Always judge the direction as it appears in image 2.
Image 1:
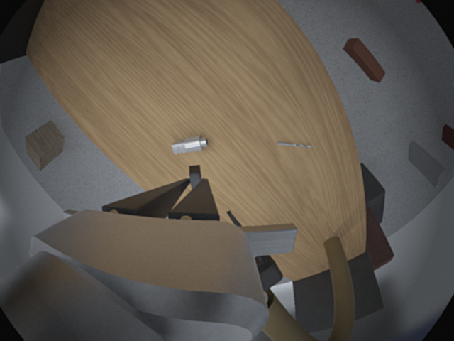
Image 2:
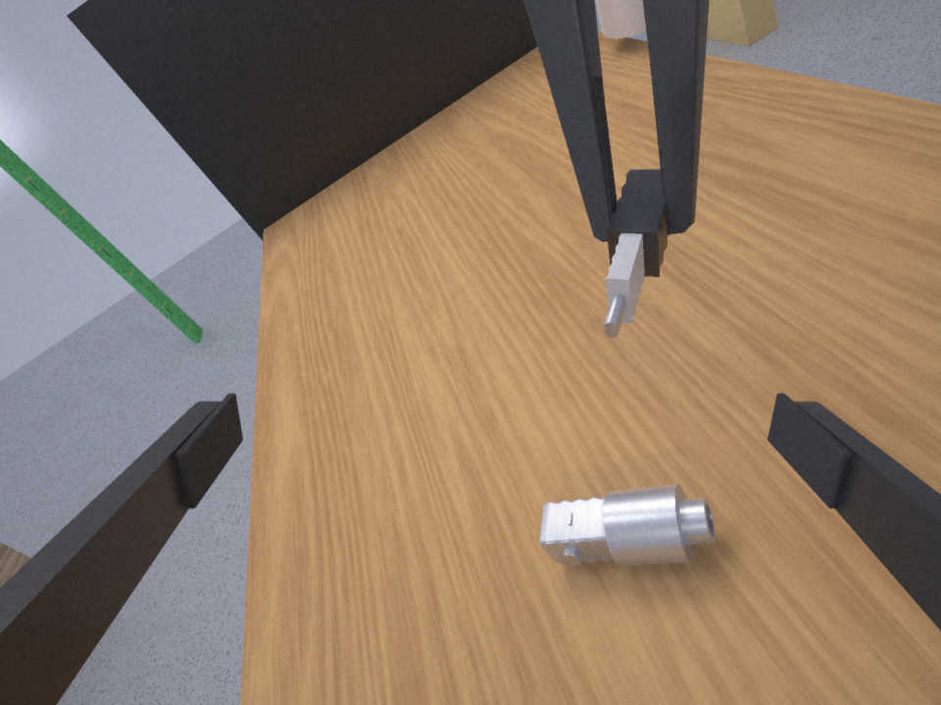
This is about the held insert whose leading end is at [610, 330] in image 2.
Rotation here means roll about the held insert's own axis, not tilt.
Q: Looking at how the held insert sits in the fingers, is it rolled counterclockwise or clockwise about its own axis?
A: clockwise
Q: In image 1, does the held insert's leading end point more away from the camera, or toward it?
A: away
